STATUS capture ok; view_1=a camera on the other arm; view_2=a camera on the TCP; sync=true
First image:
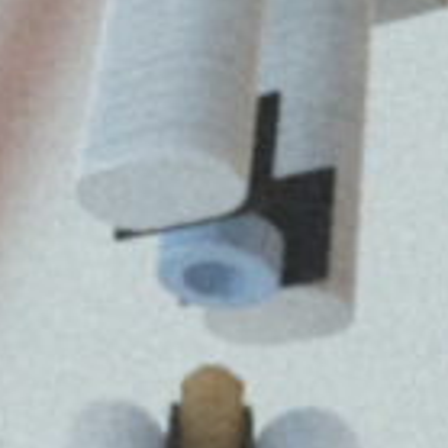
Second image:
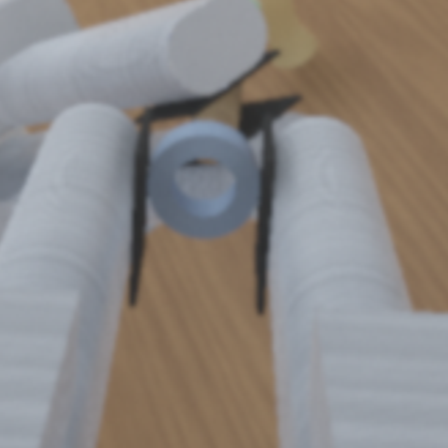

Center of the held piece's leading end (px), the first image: [216, 279]
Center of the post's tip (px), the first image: [213, 371]
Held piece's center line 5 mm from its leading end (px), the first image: [220, 245]
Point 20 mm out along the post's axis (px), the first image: [219, 226]
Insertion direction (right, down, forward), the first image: [-0.05, 0.88, -0.46]
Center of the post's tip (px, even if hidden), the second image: [209, 144]
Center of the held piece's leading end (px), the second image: [204, 171]
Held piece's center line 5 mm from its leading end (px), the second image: [203, 185]
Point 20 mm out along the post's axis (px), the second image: [199, 191]
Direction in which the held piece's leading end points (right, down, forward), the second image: [0.03, -0.26, 0.96]
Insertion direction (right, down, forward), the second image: [0.08, -0.21, 0.97]
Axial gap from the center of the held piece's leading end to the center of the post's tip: 12.4 mm
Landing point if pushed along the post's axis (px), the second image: [210, 143]
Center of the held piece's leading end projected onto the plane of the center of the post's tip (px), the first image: [212, 371]

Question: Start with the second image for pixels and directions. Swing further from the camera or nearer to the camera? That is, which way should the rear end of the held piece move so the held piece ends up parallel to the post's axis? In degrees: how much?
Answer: Nearer, 2 degrees
